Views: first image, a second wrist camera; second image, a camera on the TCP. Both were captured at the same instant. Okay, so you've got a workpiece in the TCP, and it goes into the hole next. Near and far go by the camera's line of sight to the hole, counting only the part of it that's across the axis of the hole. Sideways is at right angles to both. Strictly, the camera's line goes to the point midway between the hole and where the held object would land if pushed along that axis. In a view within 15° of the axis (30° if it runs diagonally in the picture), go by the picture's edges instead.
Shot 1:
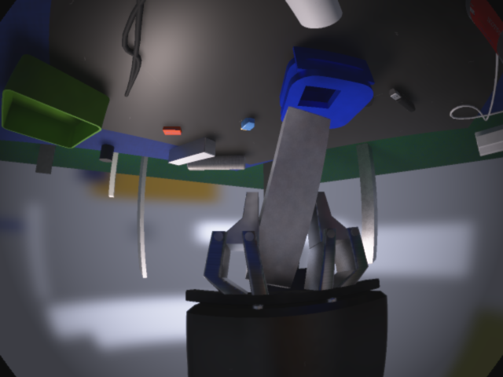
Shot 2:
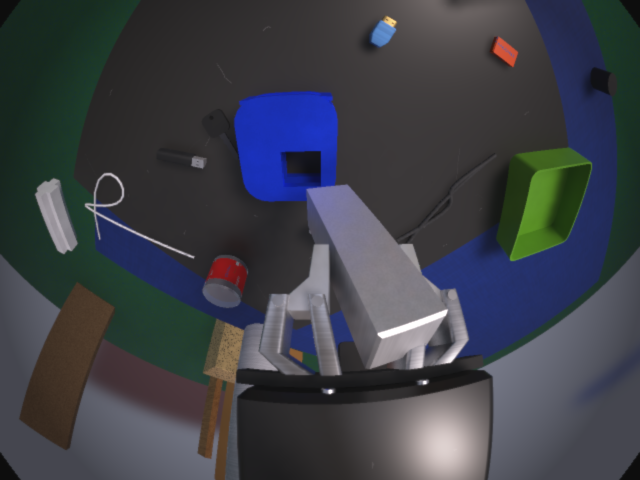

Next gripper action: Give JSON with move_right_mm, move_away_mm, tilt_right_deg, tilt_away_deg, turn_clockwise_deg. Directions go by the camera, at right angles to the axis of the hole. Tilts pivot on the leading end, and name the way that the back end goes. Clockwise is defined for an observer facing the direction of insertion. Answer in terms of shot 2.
{"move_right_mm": -18.7, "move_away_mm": -11.5, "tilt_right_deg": -14, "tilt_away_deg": 5, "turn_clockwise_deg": 0}
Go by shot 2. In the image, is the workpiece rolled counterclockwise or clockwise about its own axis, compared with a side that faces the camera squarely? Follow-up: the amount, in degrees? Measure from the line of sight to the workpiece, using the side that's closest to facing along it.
27° clockwise
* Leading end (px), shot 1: [304, 119]
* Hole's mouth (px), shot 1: [318, 98]
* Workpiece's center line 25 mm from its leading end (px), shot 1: [297, 154]
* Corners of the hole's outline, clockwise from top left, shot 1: [305, 85], [341, 90], [328, 108], [297, 105]
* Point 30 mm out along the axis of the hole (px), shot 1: [323, 131]
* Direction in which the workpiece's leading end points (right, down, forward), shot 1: [0.25, -0.97, 0.05]
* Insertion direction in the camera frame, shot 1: [0.00, -0.99, 0.13]
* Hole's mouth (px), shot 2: [301, 169]
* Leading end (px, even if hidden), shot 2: [326, 204]
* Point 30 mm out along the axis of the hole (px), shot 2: [298, 189]
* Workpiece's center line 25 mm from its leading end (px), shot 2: [338, 224]
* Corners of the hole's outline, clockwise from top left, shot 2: [280, 151], [321, 151], [321, 186], [283, 187]
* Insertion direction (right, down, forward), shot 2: [0.00, -0.66, 0.75]
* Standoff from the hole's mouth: 2.83 cm
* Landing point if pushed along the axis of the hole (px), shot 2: [325, 184]
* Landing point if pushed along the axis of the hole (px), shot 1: [300, 86]
